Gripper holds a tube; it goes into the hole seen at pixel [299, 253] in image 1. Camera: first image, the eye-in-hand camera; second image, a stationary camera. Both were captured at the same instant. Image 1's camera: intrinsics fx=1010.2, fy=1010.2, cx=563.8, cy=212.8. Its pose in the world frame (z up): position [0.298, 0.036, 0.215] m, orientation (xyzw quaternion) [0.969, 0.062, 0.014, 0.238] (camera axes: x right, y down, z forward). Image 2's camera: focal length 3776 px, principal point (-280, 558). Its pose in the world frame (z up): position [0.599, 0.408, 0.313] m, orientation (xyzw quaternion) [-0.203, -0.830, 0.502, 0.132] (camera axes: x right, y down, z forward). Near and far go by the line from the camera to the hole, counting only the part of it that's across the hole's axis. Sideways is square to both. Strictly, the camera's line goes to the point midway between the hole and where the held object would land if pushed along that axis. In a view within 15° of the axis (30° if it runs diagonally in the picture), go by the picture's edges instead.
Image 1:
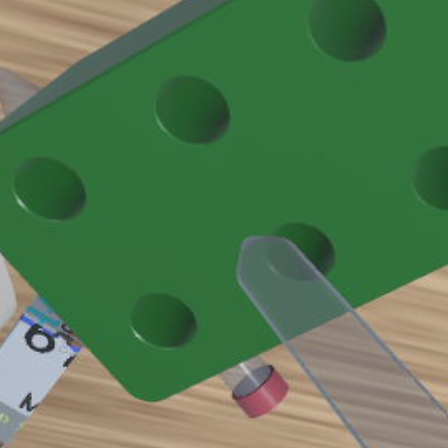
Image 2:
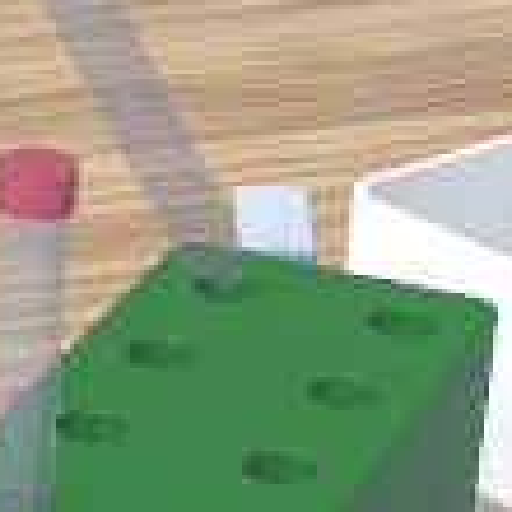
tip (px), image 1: (250, 244)
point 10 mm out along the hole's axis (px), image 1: (286, 282)
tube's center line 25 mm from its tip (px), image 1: (305, 310)
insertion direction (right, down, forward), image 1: [0.00, -0.46, 0.89]
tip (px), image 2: (228, 282)
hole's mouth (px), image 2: (163, 353)
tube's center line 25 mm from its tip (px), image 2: (176, 182)
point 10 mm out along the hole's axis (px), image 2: (167, 298)
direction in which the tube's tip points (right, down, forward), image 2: [0.43, 0.59, 0.69]
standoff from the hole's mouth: 16.1 mm
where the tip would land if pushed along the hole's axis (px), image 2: (221, 372)
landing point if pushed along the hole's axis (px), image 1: (275, 200)
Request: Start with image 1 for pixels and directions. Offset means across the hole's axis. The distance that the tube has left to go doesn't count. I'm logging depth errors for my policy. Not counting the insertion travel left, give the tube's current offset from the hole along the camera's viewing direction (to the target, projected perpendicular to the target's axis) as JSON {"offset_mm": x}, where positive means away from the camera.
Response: {"offset_mm": -8.1}
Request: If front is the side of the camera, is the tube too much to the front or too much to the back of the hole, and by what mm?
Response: Too much to the front, 8.1 mm.
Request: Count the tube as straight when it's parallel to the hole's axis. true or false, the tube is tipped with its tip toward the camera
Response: false
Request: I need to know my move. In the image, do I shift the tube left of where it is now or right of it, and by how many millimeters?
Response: Right of it, 8.1 mm
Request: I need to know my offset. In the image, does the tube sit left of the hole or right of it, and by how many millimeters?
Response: Left of it, 8.1 mm
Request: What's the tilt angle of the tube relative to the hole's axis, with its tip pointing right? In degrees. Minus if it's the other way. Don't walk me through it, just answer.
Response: -28.0
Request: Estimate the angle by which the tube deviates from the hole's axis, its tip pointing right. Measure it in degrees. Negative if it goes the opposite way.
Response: -28.0
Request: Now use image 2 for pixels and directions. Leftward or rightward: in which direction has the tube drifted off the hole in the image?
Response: Rightward
